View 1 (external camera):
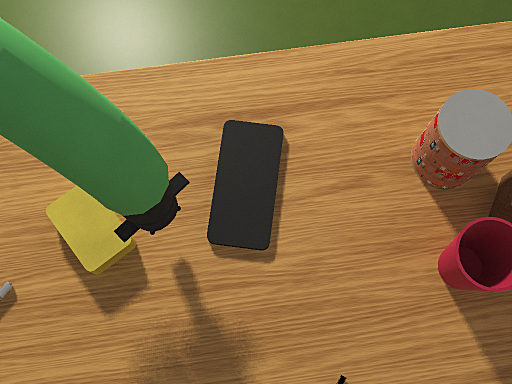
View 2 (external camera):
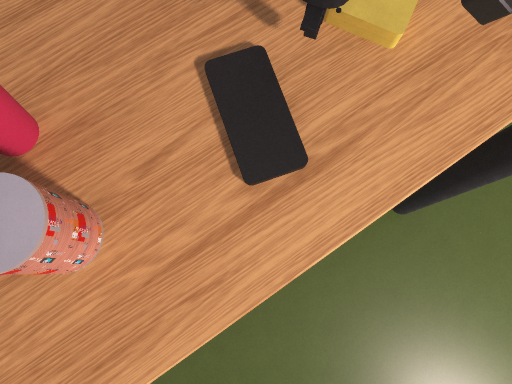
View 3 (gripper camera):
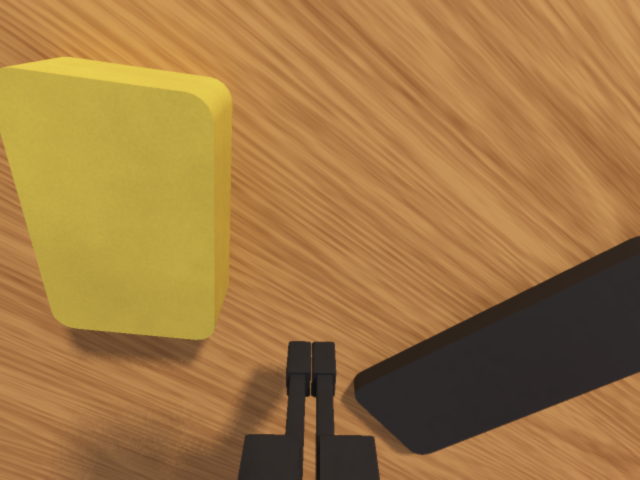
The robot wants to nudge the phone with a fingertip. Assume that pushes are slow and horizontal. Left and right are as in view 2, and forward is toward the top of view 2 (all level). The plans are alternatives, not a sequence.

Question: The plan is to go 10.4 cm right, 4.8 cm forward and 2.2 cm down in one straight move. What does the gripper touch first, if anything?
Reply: The bar of soap

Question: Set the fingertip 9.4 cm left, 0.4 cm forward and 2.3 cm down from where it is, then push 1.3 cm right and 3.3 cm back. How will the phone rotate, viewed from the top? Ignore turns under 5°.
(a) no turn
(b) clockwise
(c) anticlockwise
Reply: a

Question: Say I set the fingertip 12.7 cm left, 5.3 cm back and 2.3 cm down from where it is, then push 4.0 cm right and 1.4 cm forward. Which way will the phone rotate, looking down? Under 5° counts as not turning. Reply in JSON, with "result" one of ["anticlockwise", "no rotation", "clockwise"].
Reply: {"result": "clockwise"}

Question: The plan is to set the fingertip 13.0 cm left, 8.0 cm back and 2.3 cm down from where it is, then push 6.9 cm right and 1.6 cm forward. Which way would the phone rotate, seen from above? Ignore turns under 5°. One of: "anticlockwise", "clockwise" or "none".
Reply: clockwise

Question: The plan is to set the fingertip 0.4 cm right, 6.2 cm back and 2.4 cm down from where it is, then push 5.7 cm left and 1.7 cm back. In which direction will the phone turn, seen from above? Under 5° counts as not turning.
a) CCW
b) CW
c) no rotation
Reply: c

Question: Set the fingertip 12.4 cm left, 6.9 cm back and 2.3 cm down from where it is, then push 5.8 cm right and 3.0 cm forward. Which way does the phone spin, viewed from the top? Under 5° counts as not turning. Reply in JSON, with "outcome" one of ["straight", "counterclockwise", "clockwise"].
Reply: {"outcome": "clockwise"}

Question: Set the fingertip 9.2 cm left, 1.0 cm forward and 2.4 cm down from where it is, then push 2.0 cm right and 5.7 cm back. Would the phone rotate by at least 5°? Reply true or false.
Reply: false

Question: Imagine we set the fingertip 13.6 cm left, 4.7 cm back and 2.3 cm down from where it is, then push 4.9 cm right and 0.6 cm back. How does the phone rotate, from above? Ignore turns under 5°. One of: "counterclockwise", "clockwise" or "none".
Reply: clockwise
